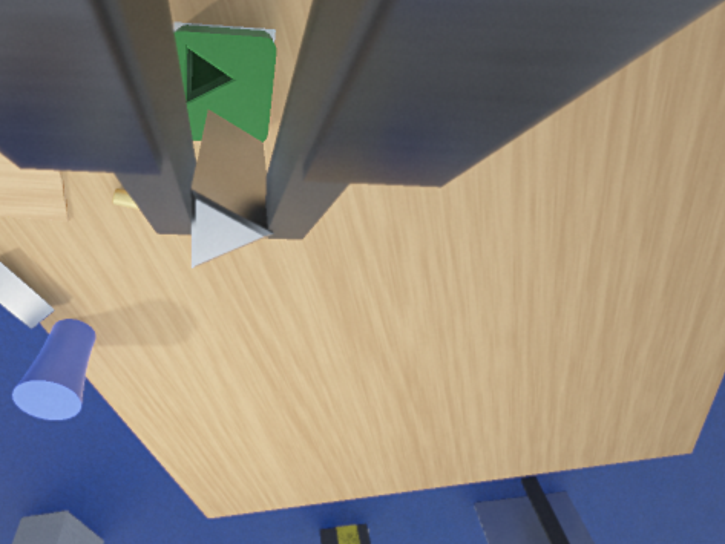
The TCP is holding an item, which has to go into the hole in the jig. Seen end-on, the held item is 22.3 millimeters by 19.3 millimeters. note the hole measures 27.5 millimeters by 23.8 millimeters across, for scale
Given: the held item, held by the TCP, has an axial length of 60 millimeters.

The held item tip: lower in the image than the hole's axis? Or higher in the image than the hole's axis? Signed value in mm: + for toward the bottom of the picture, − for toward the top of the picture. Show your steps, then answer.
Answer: Leading end at (226,139), hole at (202,77)
Gap along the axis ≈ 82.9 mm
Pushed straight in, it lands at (231,87)
Its miss has a component of 10.3 px toward the bottom of the picture
Scale that way ≈ 1.98 px/mm
Offset = 10.3 / 1.98 = 5.2 mm
Answer: +5.2
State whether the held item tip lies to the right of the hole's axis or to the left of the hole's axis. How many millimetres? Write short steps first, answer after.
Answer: Leading end at (226,139), hole at (202,77)
Gap along the axis ≈ 82.9 mm
Pushed straight in, it lands at (231,87)
Its miss has a component of 28.8 px to the right
Scale that way ≈ 1.95 px/mm
Offset = 28.8 / 1.95 = 14.8 mm
Answer: 14.8 mm right
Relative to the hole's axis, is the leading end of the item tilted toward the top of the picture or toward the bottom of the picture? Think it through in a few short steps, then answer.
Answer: Leading end at (226,139)
50 mm back along its center line: (220,211)
If it were straight, that would be at (220,204)
The difference has a component of 7.4 px toward the bottom of the picture
At about 3.52 px/mm, that's 7.4 / 3.52 = 2.1 mm
Its rear end leans asin(2.1 / 50) = 2° that way, so its leading end points toward the top of the picture
Answer: Up
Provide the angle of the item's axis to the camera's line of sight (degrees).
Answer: 21
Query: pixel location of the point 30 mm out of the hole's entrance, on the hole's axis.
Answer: (197,90)
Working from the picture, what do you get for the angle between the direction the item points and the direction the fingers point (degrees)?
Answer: 45
